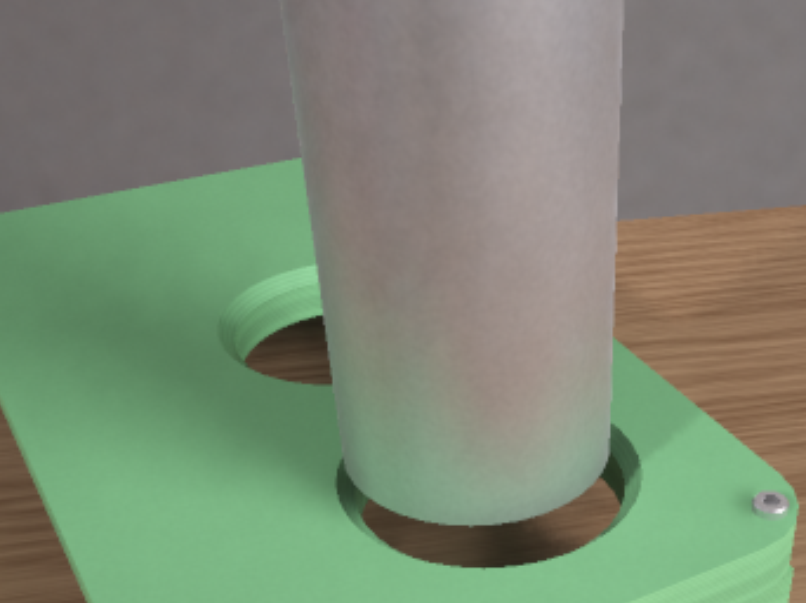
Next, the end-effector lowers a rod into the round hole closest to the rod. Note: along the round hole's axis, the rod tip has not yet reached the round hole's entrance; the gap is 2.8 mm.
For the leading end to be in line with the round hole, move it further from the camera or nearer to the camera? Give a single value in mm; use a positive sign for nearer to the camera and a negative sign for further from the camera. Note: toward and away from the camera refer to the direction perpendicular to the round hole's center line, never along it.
1.6
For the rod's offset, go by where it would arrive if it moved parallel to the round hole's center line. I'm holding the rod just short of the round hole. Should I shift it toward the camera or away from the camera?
I should shift it toward the camera.
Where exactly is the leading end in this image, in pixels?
(477, 444)
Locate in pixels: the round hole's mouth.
(490, 470)
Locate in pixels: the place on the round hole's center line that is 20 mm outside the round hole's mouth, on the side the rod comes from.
(484, 323)
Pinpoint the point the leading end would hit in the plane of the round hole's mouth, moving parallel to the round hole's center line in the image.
(478, 463)
